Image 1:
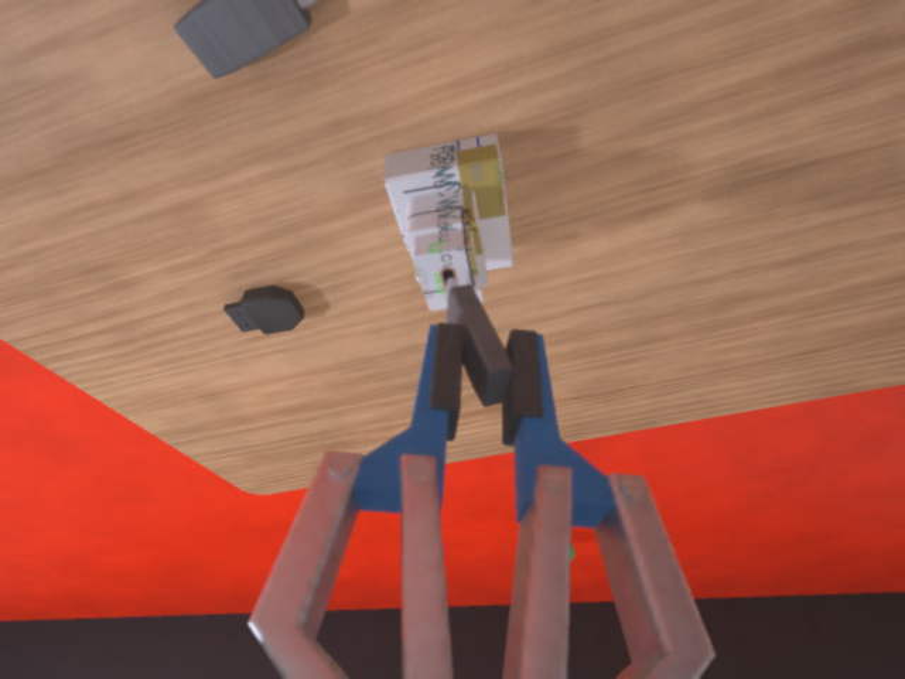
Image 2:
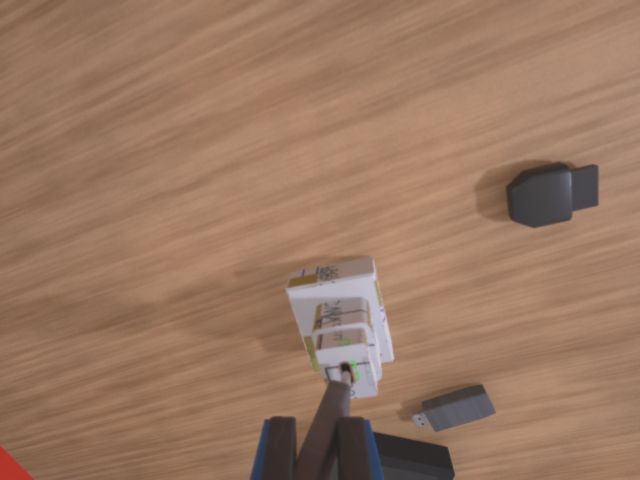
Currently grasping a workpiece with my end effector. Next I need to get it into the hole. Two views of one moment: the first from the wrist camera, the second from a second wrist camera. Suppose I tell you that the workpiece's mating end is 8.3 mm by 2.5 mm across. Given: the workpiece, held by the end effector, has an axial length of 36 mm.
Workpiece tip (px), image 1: (450, 288)
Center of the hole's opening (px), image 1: (449, 280)
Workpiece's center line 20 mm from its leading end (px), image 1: (474, 339)
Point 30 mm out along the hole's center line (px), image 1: (453, 367)
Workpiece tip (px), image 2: (346, 380)
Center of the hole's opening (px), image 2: (347, 373)
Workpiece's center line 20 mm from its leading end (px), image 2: (325, 436)
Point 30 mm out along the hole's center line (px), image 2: (345, 462)
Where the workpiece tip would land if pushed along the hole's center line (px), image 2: (347, 373)
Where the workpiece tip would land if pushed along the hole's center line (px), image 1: (449, 281)
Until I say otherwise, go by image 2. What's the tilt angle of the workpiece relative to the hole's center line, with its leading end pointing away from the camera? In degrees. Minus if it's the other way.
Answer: -3.9
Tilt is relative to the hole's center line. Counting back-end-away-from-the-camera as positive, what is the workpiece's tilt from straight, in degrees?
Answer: 3.9 degrees
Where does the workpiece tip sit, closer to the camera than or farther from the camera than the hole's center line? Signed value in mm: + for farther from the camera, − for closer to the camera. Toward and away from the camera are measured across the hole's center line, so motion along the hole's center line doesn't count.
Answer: 0
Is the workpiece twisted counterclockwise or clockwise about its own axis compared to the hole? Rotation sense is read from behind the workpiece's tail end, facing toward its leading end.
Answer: Clockwise
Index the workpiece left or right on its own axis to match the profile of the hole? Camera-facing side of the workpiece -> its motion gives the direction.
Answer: Left
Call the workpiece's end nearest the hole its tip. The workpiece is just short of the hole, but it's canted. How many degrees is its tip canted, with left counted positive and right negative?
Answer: -15.7°
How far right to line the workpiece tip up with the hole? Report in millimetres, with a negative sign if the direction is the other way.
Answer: 0
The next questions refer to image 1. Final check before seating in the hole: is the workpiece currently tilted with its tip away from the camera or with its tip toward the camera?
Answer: It is tilted with its tip 2.5° away from the camera.
